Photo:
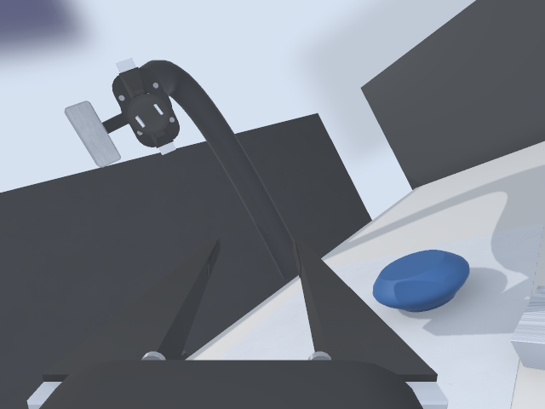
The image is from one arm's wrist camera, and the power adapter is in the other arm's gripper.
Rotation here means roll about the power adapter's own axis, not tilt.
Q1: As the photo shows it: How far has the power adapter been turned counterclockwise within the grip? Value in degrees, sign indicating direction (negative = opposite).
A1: +12.0

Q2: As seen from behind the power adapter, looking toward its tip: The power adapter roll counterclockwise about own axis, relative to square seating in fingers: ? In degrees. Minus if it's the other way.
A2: -12.0

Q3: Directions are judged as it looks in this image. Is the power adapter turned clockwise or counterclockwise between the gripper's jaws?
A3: counterclockwise
